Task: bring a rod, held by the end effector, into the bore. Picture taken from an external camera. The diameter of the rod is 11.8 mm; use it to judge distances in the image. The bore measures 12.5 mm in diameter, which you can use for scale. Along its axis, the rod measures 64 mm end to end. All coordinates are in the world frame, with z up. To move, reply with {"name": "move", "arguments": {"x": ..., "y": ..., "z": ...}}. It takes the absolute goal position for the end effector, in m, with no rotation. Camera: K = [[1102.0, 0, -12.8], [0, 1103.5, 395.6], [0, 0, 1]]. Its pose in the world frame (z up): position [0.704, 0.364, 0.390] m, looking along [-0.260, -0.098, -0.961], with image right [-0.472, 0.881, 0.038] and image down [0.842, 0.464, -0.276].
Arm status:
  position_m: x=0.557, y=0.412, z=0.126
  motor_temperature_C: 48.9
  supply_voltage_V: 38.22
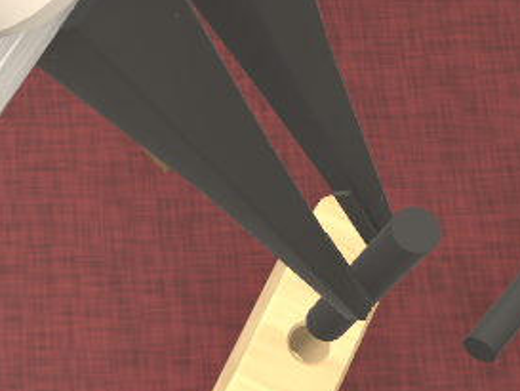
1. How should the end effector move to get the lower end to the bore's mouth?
{"name": "move", "arguments": {"x": 0.559, "y": 0.413, "z": 0.113}}
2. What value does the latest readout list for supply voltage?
38.22 V
